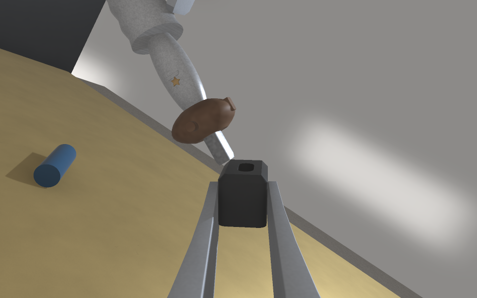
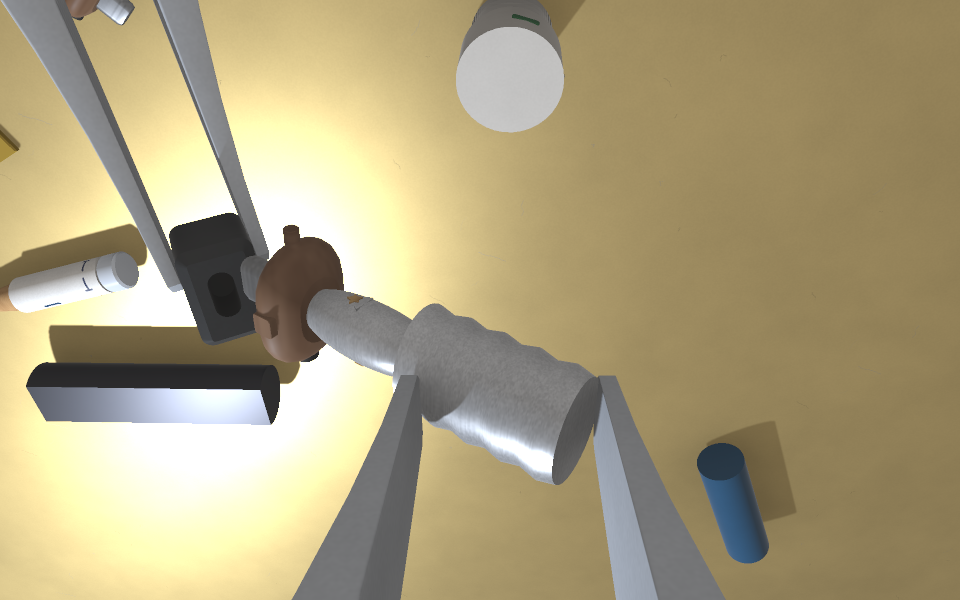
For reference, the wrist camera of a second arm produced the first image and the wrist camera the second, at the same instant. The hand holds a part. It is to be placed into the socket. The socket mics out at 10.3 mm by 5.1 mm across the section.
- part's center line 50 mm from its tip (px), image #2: [456, 374]
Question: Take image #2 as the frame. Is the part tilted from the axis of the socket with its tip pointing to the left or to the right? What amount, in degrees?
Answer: left, 30°
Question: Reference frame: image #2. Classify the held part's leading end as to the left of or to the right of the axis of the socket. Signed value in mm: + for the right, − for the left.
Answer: 5.8
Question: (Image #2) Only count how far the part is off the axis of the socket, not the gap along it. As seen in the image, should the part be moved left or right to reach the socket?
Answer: Left
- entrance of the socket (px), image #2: [224, 295]
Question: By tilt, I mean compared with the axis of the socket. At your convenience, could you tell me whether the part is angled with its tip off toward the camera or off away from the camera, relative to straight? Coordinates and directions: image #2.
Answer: Toward
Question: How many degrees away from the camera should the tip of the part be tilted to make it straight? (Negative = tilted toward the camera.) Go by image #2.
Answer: 10°
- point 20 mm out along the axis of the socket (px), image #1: [246, 104]
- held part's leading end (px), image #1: [227, 161]
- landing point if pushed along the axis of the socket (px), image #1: [227, 169]
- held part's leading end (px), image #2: [250, 276]
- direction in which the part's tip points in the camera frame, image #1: [0.49, 0.87, 0.01]
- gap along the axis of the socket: 2.9 mm
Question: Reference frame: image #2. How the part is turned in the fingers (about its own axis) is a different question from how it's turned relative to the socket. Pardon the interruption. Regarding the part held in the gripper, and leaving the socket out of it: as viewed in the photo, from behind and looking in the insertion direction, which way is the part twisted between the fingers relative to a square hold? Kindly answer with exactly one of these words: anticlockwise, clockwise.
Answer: clockwise
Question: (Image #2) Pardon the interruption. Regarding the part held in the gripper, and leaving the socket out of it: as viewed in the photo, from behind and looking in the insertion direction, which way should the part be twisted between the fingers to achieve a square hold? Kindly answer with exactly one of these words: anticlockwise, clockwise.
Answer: anticlockwise
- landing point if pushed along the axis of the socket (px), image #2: [247, 270]
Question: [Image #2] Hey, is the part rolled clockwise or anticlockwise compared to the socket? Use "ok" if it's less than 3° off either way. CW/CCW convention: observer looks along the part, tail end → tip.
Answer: clockwise
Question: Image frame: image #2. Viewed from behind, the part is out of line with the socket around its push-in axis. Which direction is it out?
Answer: Clockwise
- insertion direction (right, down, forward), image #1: [-0.01, 0.98, 0.22]
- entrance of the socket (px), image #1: [245, 167]
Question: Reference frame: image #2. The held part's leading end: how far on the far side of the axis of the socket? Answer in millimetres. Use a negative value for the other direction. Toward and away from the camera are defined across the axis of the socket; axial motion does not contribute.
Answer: -3.8
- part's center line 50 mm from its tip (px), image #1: [147, 19]
